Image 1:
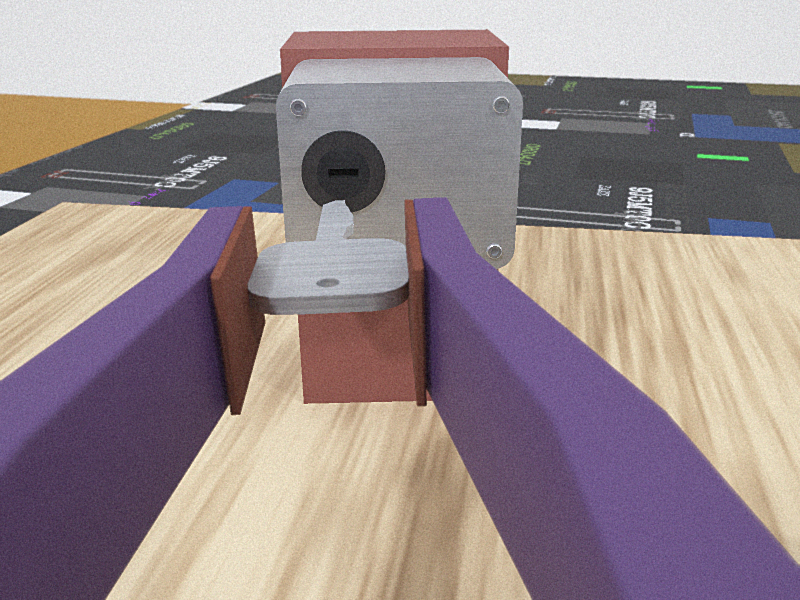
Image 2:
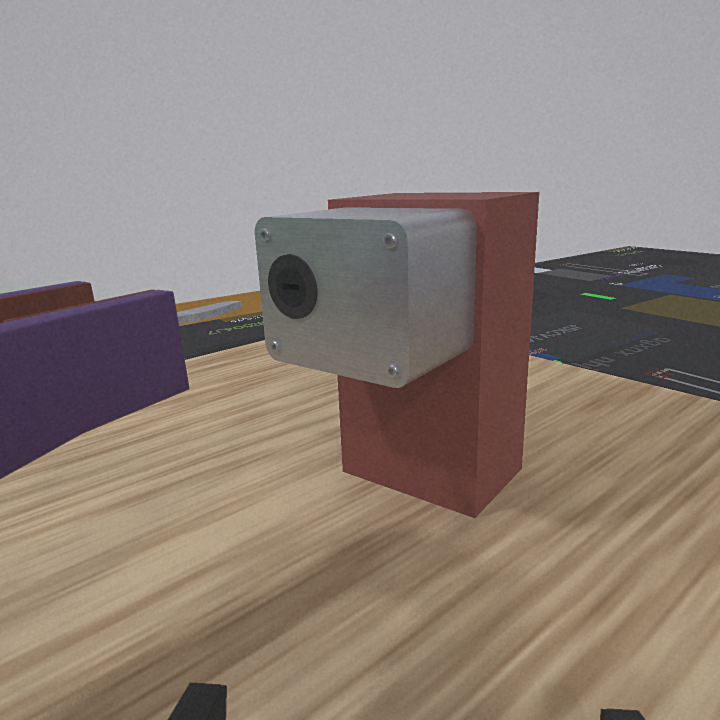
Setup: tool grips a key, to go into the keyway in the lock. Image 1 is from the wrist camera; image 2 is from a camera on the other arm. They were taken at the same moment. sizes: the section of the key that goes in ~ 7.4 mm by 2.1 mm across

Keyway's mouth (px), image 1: [343, 173]
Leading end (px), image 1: [340, 204]
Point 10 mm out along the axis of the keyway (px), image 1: [342, 184]
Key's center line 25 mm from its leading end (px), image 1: [335, 241]
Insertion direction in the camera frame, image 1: [-0.03, -0.42, 0.91]
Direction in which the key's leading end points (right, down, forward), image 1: [-0.03, -0.40, 0.92]
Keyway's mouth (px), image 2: [290, 287]
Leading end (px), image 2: [239, 304]
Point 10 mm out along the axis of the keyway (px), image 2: [268, 293]
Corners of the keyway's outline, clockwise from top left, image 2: [282, 282], [299, 284], [299, 292], [282, 289]
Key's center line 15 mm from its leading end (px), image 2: [197, 314]
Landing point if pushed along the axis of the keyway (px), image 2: [291, 290]
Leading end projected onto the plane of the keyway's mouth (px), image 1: [343, 177]
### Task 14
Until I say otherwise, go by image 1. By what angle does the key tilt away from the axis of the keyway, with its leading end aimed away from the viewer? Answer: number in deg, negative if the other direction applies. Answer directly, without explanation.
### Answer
1
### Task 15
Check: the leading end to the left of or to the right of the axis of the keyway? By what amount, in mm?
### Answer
Right, 0.2 mm
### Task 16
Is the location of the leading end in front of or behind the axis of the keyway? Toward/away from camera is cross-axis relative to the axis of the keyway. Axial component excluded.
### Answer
Behind
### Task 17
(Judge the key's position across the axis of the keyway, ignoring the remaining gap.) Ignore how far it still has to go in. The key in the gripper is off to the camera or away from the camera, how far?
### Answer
Away from the camera, 1.1 mm.
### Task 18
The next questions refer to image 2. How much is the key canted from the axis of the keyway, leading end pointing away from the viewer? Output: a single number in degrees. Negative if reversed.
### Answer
0
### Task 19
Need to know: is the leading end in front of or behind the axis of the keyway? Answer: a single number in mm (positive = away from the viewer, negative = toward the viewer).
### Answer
0.3
